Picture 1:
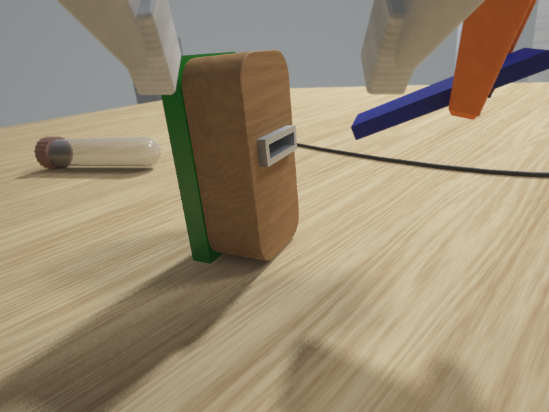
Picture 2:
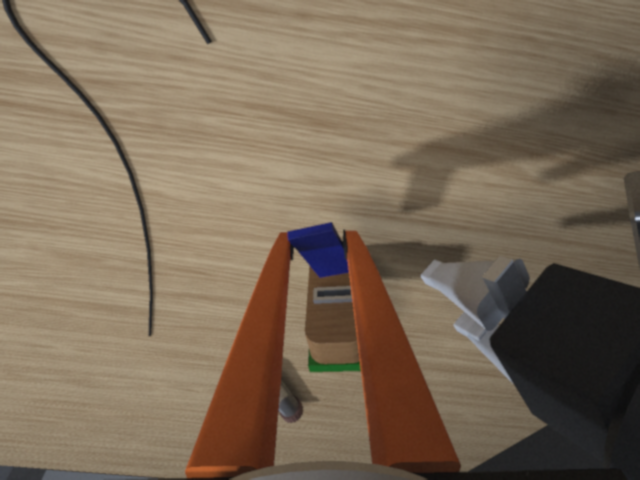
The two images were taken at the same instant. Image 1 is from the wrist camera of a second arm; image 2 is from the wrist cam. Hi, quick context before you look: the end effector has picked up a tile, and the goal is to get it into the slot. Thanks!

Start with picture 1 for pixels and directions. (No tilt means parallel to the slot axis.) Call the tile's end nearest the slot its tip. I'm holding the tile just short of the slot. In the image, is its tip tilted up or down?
Down
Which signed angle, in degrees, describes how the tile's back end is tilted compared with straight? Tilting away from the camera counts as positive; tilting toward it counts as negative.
+5°
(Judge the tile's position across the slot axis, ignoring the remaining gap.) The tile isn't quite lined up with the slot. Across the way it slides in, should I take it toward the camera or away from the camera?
away
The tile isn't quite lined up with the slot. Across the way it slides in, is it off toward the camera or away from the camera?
toward
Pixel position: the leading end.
(356, 126)
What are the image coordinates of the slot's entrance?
(282, 144)
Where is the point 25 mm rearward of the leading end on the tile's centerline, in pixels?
(432, 97)
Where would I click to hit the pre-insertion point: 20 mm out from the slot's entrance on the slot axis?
(330, 145)
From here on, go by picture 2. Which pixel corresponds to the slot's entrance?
(333, 292)
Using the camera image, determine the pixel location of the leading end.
(337, 271)
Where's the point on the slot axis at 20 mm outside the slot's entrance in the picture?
(330, 273)
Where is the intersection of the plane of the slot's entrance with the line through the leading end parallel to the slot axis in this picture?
(341, 302)
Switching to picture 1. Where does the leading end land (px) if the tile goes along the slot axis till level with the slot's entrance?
(275, 127)
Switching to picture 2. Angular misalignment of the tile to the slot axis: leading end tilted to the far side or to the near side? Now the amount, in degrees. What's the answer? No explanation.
19° to the far side
